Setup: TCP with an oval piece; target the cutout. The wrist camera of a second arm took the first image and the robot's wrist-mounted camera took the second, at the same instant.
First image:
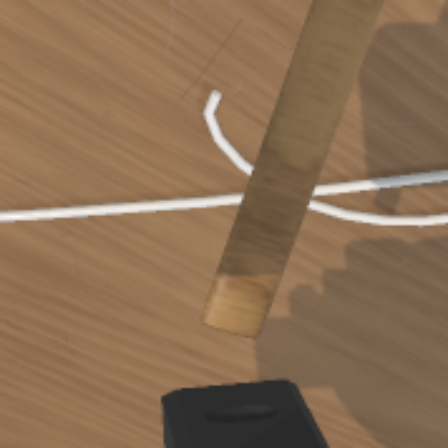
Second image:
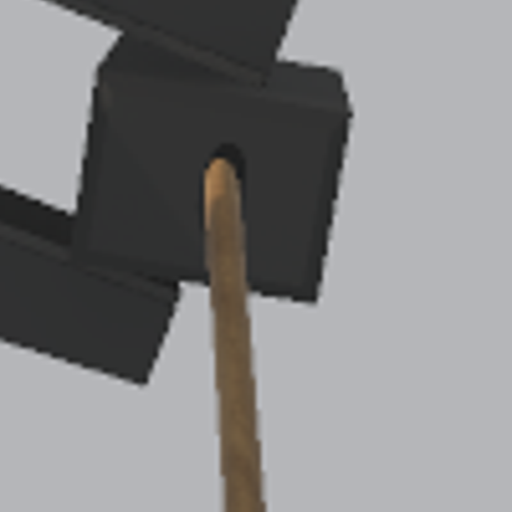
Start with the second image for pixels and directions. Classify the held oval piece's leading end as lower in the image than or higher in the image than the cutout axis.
higher
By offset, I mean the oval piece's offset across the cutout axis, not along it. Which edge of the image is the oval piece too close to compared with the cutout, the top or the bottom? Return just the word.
top
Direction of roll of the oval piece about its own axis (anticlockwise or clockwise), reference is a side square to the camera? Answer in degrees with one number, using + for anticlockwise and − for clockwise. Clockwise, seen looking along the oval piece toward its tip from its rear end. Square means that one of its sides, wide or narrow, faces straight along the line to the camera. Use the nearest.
0
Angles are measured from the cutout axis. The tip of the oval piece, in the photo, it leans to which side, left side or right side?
left
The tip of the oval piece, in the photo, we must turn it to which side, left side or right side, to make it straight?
right
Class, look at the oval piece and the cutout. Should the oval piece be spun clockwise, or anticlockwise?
clockwise
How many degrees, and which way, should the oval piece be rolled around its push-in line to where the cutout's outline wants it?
13° clockwise.
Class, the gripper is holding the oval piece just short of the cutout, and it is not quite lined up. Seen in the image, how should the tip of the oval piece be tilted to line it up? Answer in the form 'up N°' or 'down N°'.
down 24°
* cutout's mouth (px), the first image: (242, 413)
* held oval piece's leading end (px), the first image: (228, 331)
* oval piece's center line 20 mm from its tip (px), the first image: (296, 145)
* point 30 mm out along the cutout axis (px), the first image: (236, 135)
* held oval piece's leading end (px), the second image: (221, 195)
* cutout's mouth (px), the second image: (222, 192)
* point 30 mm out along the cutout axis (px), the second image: (213, 258)
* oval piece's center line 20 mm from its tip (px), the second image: (232, 347)
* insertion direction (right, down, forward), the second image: [0.02, -0.36, 0.93]
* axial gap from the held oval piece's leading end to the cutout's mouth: 9.9 mm
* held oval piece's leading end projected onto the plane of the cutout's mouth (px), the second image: (224, 177)
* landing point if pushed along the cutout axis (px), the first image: (231, 415)
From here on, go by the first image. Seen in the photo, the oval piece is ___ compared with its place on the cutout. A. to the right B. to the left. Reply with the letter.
B
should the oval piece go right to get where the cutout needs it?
yes
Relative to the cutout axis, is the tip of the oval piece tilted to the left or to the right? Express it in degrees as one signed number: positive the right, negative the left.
-21
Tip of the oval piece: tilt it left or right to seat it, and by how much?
Right by 21°
